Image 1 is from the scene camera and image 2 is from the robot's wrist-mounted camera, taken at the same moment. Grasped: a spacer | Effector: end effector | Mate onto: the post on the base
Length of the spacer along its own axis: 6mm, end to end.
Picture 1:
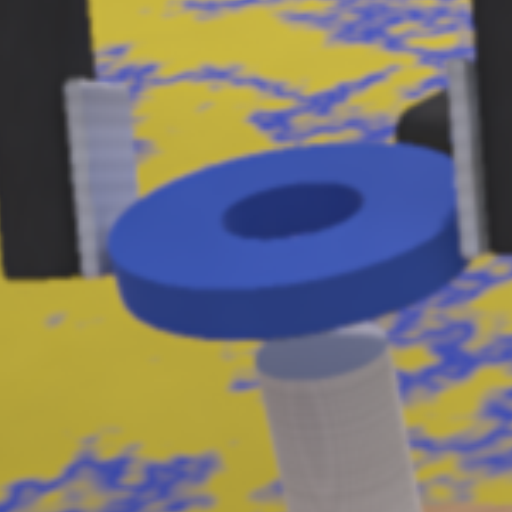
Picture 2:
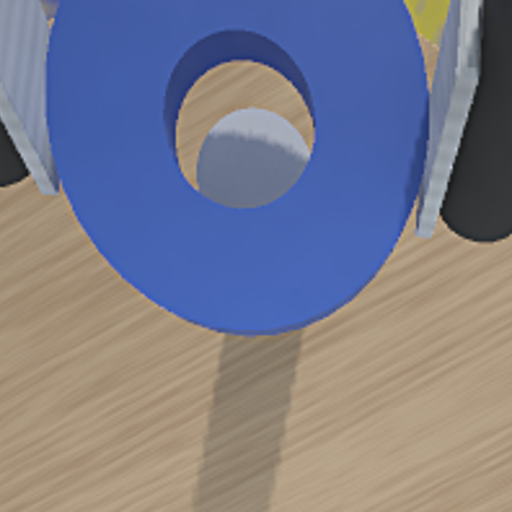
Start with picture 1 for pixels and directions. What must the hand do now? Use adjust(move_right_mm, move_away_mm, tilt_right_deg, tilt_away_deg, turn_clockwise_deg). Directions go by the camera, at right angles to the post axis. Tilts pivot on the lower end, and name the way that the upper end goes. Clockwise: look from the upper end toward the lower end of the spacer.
adjust(0.1, 0.0, 0, 0, 0)
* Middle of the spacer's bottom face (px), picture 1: (303, 261)
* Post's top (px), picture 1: (321, 350)
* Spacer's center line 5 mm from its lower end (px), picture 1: (294, 222)
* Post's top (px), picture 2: (255, 178)
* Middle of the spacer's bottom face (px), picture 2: (246, 144)
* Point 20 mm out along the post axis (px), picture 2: (237, 113)
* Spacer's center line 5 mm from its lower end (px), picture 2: (241, 127)
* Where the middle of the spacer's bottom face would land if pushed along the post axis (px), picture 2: (255, 178)
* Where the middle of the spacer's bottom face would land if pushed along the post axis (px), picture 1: (321, 350)
